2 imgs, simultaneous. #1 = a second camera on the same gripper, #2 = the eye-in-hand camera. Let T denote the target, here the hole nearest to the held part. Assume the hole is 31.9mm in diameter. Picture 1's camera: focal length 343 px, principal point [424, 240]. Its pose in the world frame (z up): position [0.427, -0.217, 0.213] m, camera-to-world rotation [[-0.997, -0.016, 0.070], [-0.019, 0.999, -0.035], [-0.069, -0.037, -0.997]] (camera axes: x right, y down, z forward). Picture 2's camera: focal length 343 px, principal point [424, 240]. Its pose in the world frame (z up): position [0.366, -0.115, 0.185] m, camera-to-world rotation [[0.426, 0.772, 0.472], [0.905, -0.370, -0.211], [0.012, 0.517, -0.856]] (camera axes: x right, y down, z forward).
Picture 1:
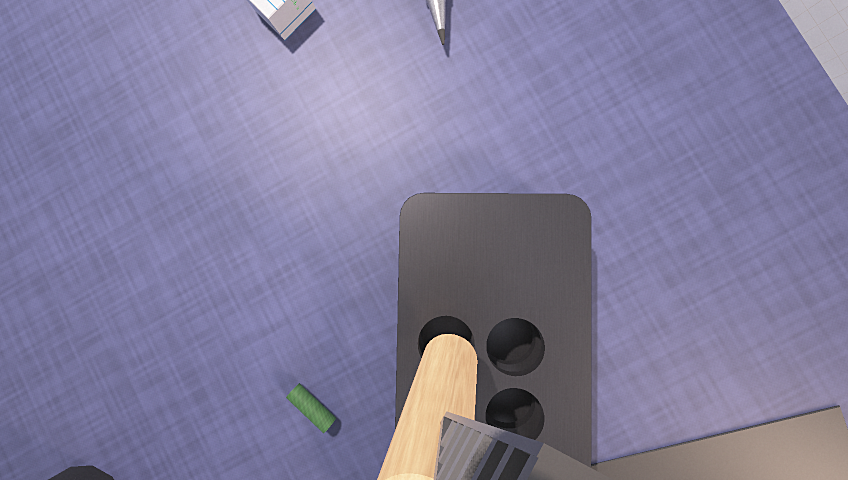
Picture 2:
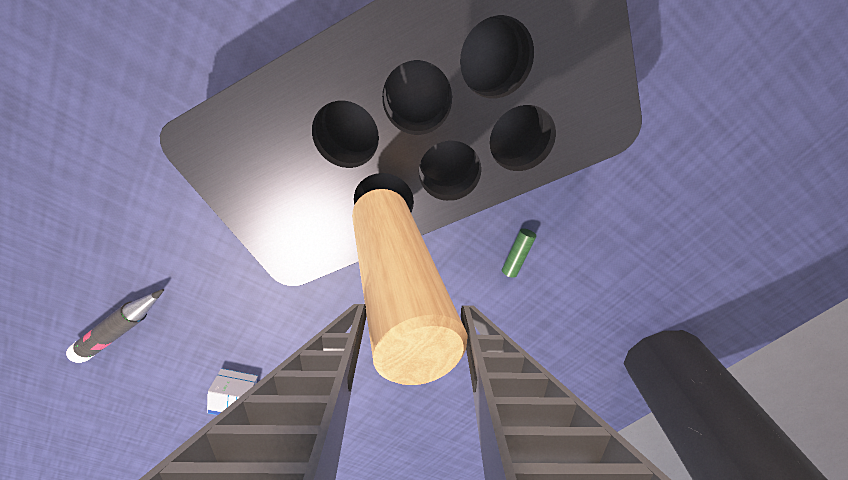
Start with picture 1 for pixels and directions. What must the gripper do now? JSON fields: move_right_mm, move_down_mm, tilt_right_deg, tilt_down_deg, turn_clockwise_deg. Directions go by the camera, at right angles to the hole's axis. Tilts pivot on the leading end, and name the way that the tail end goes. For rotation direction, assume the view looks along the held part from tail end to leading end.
{"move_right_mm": -2.3, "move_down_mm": -1.3, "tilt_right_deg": 6, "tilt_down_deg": -12, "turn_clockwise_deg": 0}
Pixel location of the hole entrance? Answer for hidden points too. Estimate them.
[446, 344]
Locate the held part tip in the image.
[450, 357]
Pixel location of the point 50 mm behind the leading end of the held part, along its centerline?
[436, 426]
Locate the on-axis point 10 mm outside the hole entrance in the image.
[445, 349]
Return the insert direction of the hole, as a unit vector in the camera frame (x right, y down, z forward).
[0.07, 0.04, 1.00]
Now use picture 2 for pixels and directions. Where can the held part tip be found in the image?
[380, 213]
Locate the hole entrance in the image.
[383, 201]
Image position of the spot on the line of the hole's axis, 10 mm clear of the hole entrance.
[382, 210]
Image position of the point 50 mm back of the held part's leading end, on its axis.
[399, 275]
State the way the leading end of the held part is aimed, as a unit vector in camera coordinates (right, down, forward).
[-0.24, -0.51, 0.83]
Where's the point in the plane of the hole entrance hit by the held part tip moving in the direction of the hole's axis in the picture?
[383, 197]
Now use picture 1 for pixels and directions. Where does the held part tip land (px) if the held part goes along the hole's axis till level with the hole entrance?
[450, 346]
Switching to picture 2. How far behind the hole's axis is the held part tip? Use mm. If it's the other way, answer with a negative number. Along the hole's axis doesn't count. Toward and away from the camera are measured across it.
-2.6
